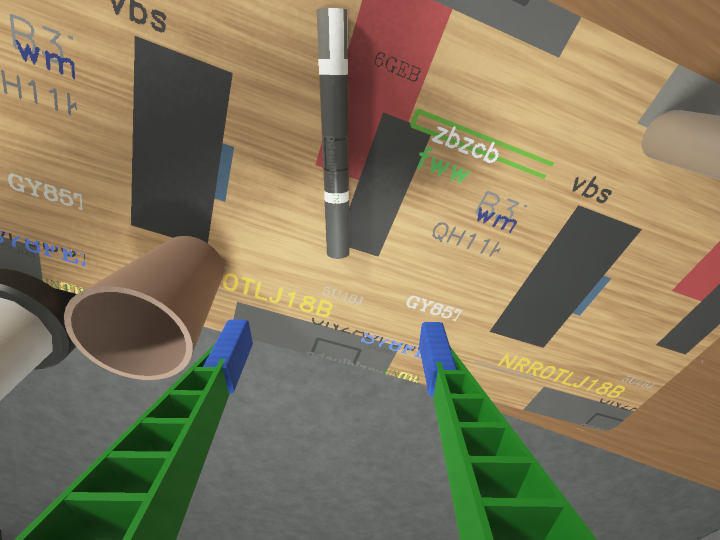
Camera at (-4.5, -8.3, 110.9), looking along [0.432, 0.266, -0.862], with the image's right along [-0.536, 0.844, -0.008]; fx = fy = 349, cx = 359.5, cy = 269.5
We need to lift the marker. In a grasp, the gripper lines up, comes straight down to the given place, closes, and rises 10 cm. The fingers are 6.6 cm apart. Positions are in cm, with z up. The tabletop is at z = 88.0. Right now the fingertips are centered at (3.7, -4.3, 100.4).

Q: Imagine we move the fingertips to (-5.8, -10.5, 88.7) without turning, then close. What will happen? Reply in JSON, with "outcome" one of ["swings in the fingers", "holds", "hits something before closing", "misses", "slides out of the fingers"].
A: {"outcome": "holds"}
